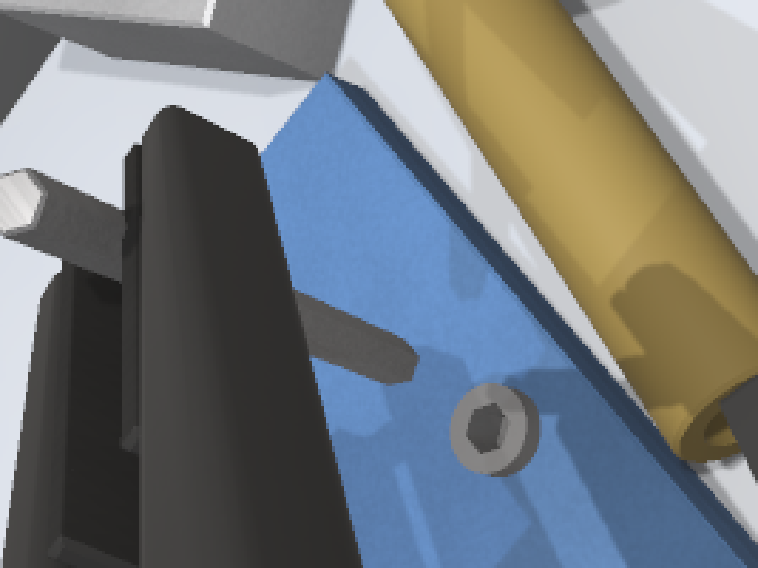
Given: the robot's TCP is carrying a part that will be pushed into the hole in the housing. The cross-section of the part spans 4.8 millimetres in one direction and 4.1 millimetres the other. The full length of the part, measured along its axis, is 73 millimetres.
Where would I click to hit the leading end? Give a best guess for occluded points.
(397, 362)

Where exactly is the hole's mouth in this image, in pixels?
(487, 428)

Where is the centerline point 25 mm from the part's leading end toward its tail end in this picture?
(299, 321)

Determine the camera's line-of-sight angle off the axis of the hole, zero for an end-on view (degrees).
35

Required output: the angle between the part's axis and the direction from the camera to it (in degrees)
21

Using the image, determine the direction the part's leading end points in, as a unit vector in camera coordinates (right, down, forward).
[0.42, 0.19, 0.89]

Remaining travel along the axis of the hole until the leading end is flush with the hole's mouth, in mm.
18.7 mm

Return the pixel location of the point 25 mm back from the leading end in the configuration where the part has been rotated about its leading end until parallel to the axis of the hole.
(228, 314)

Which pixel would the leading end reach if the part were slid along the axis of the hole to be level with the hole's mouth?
(504, 393)

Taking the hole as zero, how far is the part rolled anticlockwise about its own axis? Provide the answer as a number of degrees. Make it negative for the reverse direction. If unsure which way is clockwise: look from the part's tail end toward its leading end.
-2

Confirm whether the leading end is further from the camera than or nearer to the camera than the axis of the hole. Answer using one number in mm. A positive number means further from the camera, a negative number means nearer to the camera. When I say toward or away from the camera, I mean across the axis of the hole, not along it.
-1.0

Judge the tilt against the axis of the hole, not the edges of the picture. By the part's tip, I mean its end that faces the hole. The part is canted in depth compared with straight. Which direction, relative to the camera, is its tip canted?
Away from the camera

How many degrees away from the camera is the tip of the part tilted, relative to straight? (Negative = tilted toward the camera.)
17°

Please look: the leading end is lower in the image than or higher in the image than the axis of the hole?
higher

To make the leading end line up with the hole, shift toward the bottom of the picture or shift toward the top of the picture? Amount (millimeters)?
3.9 mm down
